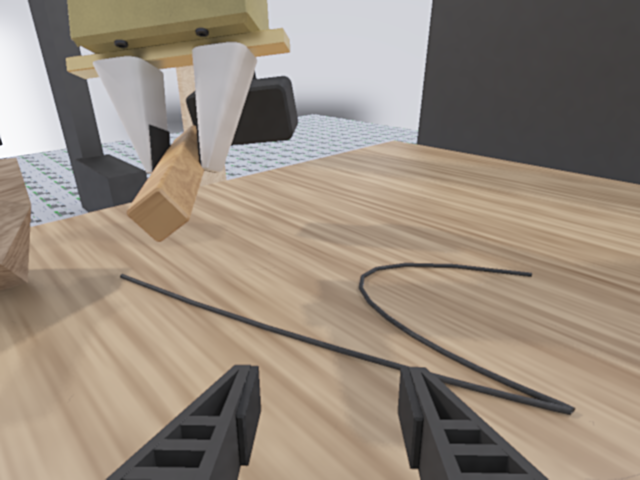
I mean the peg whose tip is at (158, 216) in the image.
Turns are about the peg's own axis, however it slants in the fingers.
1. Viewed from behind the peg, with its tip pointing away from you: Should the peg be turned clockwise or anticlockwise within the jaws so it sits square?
Anticlockwise

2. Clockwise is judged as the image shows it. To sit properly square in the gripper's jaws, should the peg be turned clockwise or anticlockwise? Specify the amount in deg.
28° clockwise

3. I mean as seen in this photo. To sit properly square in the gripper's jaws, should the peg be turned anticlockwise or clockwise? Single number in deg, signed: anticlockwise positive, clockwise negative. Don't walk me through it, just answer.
-28

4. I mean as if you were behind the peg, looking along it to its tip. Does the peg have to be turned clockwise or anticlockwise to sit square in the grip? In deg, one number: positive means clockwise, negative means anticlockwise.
-28
